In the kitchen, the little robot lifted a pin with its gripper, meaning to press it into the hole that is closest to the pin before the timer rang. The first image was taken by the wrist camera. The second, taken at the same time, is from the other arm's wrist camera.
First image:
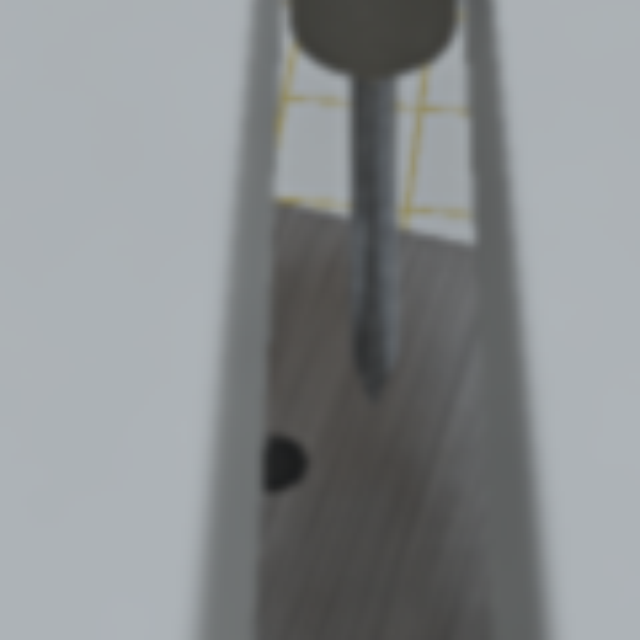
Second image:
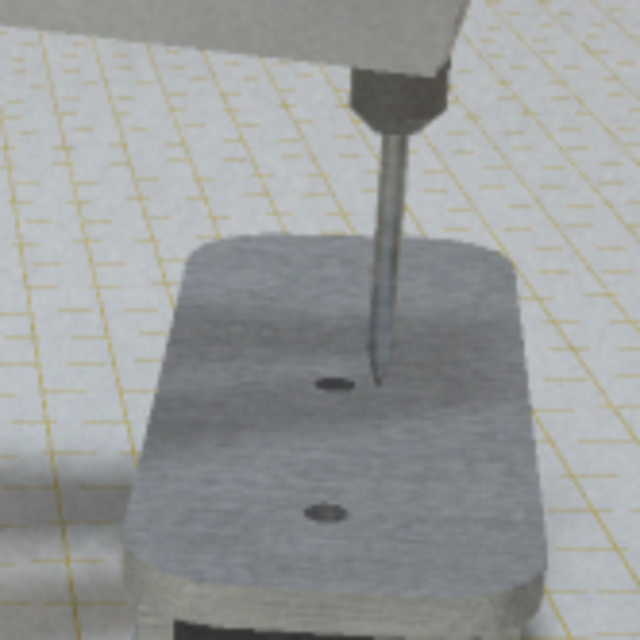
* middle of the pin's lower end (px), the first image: (373, 403)
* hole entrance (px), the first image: (272, 463)
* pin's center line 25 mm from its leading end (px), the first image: (373, 47)
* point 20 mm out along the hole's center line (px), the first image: (267, 183)
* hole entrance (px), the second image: (335, 384)
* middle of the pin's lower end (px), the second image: (377, 386)
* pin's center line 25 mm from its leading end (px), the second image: (396, 126)
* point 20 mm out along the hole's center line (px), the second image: (347, 183)
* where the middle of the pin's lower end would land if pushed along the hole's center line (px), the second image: (376, 403)
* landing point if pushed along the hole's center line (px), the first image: (373, 425)

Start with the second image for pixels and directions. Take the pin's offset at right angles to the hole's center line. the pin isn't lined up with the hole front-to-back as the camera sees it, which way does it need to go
back, away from the camera

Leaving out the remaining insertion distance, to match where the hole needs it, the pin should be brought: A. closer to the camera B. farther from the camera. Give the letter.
B
